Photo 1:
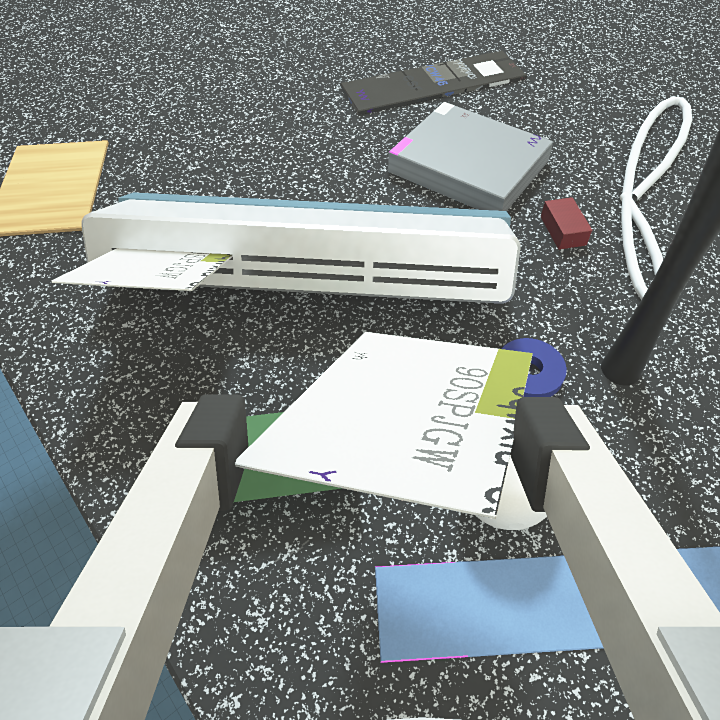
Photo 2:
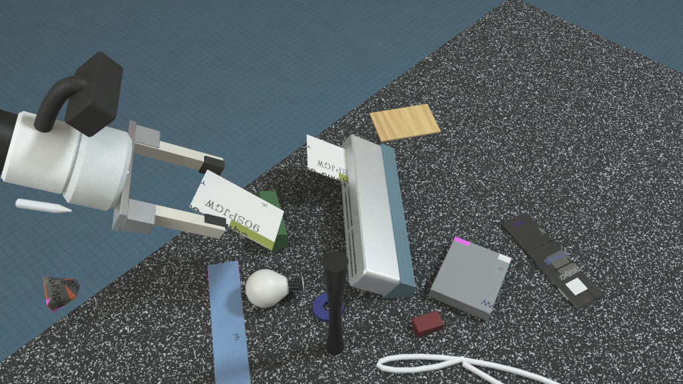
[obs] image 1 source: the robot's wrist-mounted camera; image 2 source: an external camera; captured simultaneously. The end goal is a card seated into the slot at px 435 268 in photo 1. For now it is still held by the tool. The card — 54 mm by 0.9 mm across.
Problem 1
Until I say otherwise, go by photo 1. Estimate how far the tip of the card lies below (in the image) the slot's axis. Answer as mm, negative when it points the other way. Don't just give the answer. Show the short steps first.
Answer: Tip at (445, 343), slot at (435, 268)
Gap along the axis ≈ 85.6 mm
Pushed straight in, it lands at (438, 272)
Its miss has a component of 4.6 px toward the bottom of the picture
Scale that way ≈ 2.19 px/mm
Offset = 4.6 / 2.19 = 2.1 mm
=> 2.1
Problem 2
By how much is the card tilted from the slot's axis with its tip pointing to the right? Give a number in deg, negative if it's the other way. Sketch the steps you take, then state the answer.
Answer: Tip at (445, 343)
50 mm back along its center line: (404, 410)
If it were straight, that would be at (454, 418)
The difference has a component of 49.3 px to the left
At about 4.09 px/mm, that's 49.3 / 4.09 = 12.1 mm
Its rear end leans asin(12.1 / 50) = 14° that way, so its tip points to the right
=> 14
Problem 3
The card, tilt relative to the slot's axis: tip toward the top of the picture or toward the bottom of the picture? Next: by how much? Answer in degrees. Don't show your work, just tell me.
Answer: down, 1°
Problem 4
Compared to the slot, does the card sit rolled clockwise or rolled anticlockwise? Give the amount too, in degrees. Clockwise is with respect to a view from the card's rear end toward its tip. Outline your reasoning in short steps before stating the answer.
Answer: Across its tip, its midline runs from (369, 333) to (527, 353)
Matched to the slot, that would run from (369, 331) to (527, 355)
So it's rolled about 1° anticlockwise
=> anticlockwise, 1°
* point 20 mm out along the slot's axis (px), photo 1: (436, 280)
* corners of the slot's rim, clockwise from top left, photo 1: (373, 261), (498, 268), (498, 274), (372, 267)
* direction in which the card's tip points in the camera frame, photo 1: [0.30, -0.36, 0.88]
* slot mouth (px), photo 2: (354, 250)
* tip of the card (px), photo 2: (278, 230)
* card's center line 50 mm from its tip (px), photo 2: (232, 205)
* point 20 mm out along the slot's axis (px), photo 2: (337, 245)
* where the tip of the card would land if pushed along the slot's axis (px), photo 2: (353, 252)
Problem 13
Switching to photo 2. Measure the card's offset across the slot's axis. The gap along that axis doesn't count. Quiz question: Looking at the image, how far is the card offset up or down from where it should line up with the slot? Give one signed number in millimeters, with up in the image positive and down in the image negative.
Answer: -2.4 mm
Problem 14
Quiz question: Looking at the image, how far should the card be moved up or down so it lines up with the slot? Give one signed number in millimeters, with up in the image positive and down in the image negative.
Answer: +2.4 mm
